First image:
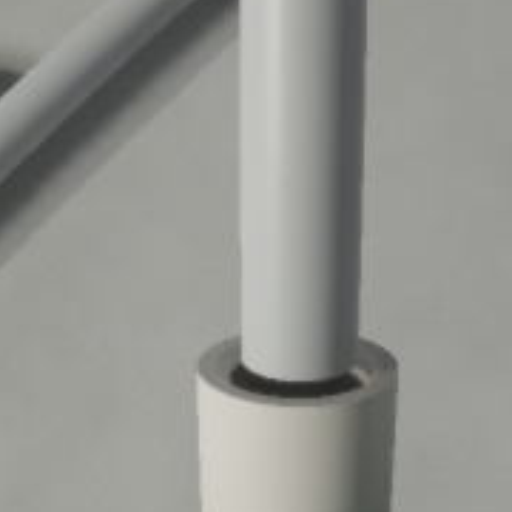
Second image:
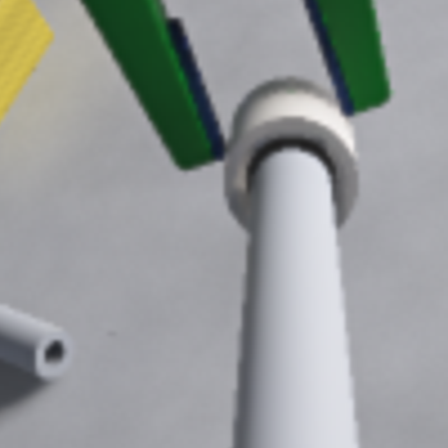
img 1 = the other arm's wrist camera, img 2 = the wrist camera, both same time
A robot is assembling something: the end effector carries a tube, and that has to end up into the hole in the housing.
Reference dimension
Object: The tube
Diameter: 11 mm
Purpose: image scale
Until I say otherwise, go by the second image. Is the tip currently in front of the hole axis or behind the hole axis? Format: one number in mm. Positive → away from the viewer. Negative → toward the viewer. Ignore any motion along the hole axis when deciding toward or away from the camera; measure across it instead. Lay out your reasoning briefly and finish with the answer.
The second image: tip at (291, 188), hole at (291, 182)
The first image: tip at (300, 357), hole at (297, 364)
Let g be the gap along the axis, d the offset away from the second image's camera, and s the offset to the right in the second image
s ≈ 0.0 mm
In the second image it looks 0.8 mm out along the axis: 0.26 g + 0.96 d = 0.8
In the first image it looks 0.6 mm out along the axis: 0.92 g + 0.37 d + 0.12 s = 0.6
Solving: g = 0.4 mm, d = 0.7 mm
Answer: 0.7
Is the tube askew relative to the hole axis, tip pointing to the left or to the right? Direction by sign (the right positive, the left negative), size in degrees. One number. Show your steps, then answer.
Tip at (291, 188)
50 mm back along its center line: (292, 310)
If it were straight, that would be at (292, 310)
The difference has a component of 0.6 px to the right
At about 9.19 px/mm, that's 0.6 / 9.19 = 0.1 mm
Its rear end leans asin(0.1 / 50) = 0° that way
Answer: 0
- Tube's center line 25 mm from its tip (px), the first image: (303, 93)
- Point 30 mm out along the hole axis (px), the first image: (301, 41)
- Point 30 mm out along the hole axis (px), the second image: (291, 247)
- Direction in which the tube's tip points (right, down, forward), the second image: [-0.01, -0.31, 0.95]
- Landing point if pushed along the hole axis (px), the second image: (291, 187)
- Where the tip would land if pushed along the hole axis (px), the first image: (300, 361)
